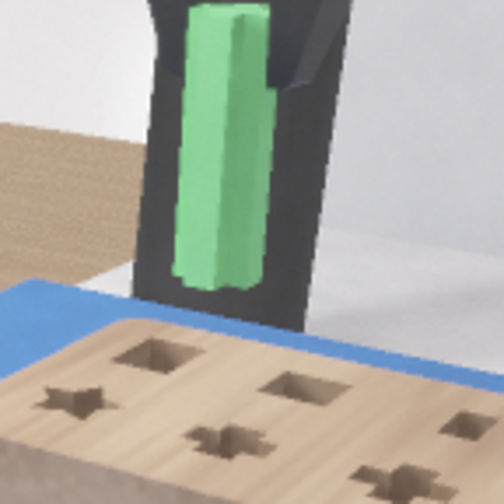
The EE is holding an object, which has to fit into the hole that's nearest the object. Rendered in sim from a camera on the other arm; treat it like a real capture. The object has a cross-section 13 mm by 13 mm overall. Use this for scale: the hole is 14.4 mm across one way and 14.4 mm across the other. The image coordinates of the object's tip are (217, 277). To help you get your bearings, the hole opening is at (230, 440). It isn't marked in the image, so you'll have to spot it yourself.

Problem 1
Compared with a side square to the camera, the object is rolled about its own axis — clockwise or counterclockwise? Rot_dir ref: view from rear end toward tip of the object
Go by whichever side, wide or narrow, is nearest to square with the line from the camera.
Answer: Clockwise
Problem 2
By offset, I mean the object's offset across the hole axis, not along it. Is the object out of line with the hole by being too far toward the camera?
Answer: No
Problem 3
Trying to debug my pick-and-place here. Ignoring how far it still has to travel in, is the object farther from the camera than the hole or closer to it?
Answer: Farther
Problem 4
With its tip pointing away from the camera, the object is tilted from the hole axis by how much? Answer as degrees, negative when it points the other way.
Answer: 1.1
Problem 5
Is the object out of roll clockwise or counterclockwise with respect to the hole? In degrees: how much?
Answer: Clockwise, 0.4°
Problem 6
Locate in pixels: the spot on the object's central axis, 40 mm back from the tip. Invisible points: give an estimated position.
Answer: (234, 26)
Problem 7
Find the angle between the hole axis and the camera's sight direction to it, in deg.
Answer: 67.9°
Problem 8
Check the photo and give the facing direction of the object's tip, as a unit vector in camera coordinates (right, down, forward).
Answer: [0.01, 0.92, 0.39]
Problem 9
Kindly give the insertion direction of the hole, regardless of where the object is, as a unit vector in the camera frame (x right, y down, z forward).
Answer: [0.00, 0.93, 0.38]
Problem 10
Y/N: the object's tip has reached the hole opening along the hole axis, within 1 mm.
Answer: No
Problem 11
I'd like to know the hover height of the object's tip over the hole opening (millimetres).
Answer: 26.1 mm
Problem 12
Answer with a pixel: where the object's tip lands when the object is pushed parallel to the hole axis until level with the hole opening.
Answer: (204, 427)
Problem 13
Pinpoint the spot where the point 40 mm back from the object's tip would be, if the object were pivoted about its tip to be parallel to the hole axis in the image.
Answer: (237, 25)
